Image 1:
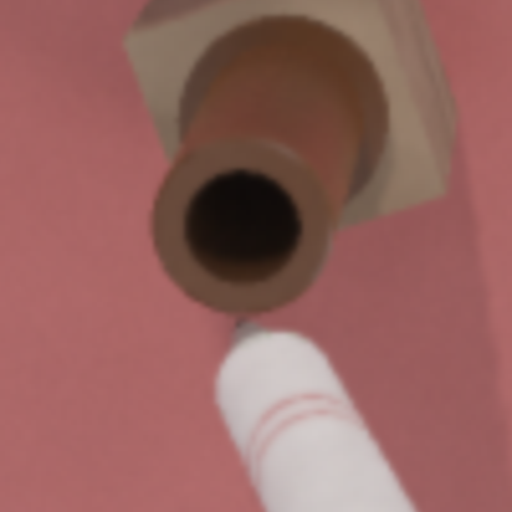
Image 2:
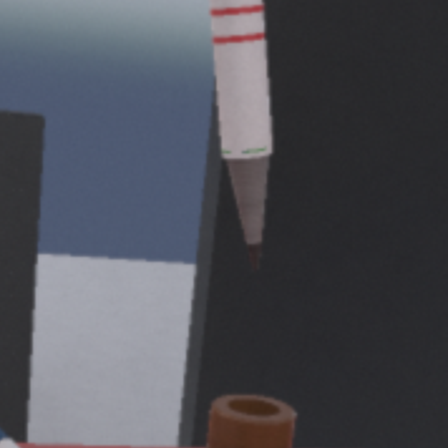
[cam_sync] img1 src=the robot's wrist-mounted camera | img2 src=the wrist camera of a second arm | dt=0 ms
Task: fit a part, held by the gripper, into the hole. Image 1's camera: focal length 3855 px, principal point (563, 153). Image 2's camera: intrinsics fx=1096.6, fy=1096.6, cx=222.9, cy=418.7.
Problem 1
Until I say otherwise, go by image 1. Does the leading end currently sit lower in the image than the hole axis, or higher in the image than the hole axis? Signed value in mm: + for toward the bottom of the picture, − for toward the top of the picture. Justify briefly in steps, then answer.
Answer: Leading end at (241, 323), hole at (242, 227)
Gap along the axis ≈ 21.0 mm
Pushed straight in, it lands at (265, 254)
Its miss has a component of 26.8 px toward the bottom of the picture
Scale that way ≈ 13.74 px/mm
Offset = 26.8 / 13.74 = 2.0 mm
So: 2.0
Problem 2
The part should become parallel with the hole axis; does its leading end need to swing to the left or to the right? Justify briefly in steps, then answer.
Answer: Leading end at (241, 323)
30 mm back along its center line: (303, 443)
If it were straight, that would be at (199, 445)
The difference has a component of 103.5 px to the right
At about 17.16 px/mm, that's 103.5 / 17.16 = 6.0 mm
Its back end leans asin(6.0 / 30) = 12° that way, so its leading end points to the left
So: right
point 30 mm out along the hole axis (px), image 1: (203, 327)
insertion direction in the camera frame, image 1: [0.00, -0.19, 0.98]
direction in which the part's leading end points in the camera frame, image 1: [-0.20, -0.19, 0.96]
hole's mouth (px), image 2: (253, 407)
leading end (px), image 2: (256, 270)
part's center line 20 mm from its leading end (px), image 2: (245, 133)
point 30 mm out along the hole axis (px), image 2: (278, 212)
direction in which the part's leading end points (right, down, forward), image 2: [0.08, 0.92, 0.38]
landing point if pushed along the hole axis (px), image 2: (240, 403)
